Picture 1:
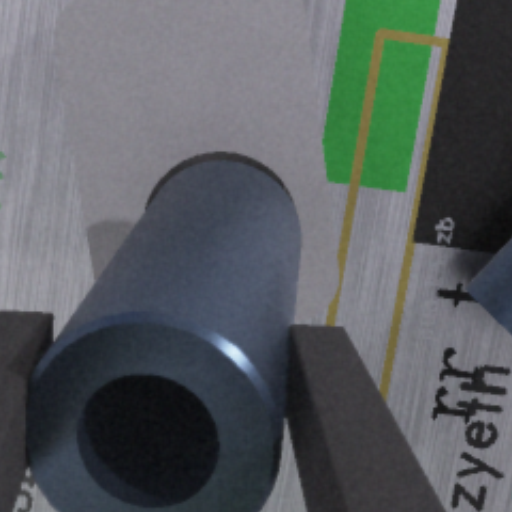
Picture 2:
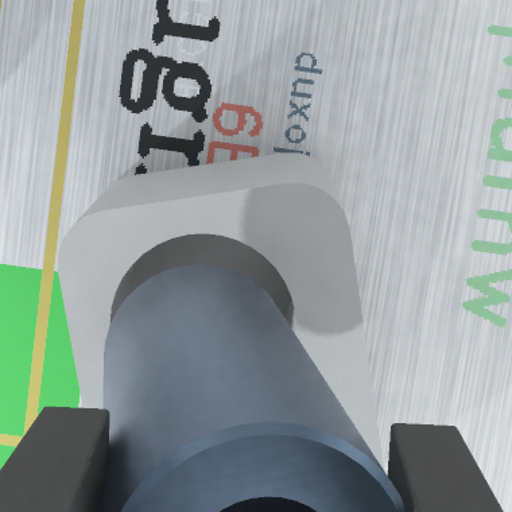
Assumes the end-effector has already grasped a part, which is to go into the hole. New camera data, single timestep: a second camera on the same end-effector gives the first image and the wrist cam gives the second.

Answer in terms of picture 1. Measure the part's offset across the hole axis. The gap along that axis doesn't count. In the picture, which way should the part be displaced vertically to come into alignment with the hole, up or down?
Down
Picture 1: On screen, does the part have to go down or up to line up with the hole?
Down
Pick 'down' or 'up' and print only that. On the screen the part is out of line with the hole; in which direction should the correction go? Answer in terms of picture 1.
down
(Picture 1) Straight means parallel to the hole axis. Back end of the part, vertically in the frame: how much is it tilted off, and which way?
2°, down
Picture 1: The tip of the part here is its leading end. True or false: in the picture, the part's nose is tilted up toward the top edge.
True
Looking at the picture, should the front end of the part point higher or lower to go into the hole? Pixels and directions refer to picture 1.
lower
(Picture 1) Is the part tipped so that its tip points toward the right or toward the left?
Its tip points toward the right.
